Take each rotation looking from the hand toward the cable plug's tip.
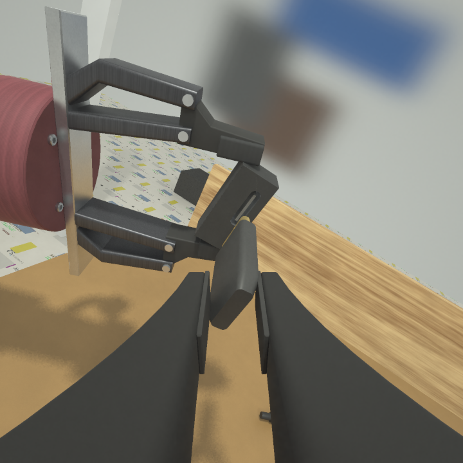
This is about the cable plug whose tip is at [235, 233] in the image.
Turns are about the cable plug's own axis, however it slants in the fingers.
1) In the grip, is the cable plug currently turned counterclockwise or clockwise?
clockwise
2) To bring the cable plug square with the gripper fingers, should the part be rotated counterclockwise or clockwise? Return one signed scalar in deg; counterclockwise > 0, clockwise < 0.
30
